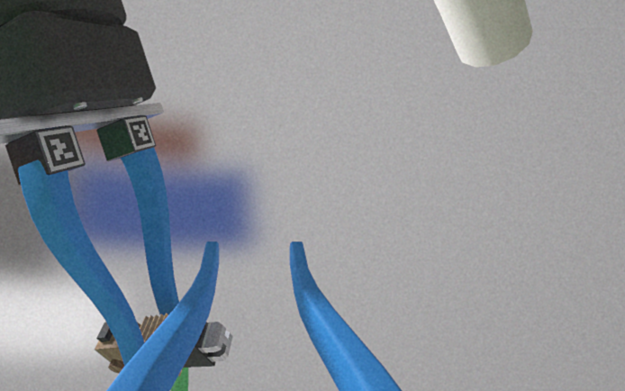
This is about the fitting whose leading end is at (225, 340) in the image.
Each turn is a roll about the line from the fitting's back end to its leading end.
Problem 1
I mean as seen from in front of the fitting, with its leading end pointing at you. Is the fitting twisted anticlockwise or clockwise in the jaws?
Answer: anticlockwise
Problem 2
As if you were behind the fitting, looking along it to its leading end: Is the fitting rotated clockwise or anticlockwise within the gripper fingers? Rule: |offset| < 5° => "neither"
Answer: clockwise
